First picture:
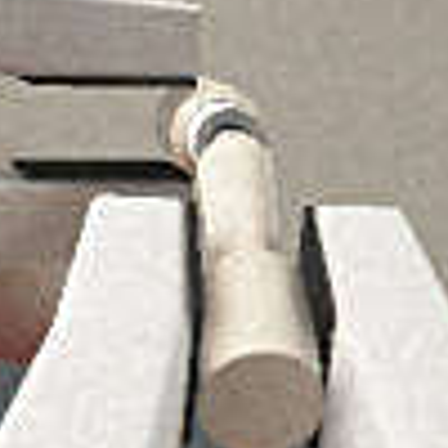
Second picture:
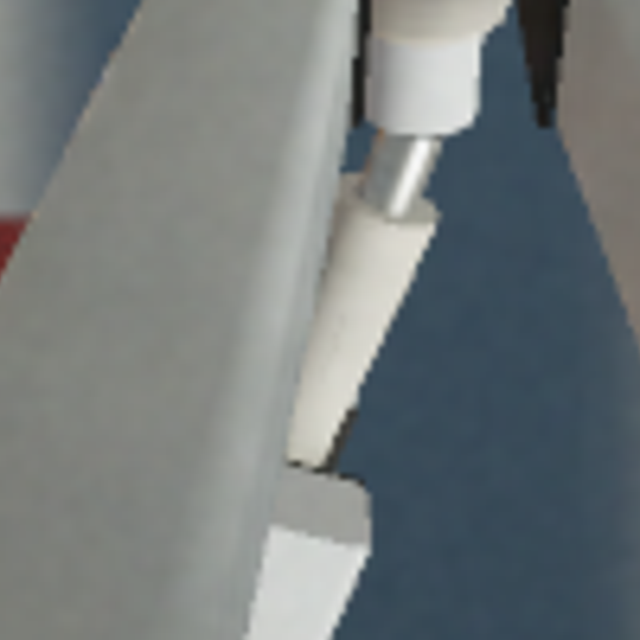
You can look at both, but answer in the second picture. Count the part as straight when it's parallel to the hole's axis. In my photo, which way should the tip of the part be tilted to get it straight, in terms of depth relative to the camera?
Toward the camera

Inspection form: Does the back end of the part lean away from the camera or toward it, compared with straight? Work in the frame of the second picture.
The back end leans 8° toward the camera.

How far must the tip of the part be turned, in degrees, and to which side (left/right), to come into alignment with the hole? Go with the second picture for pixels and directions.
16 degrees, left
